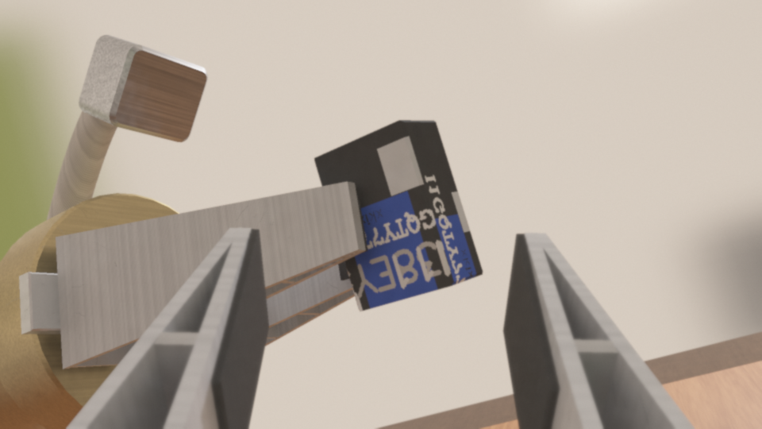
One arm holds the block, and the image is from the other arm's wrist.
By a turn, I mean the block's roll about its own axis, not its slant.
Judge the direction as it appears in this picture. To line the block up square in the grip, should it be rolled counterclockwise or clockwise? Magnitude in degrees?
Clockwise, 12°
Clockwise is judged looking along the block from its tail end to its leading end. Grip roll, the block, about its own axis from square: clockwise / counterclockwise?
Clockwise
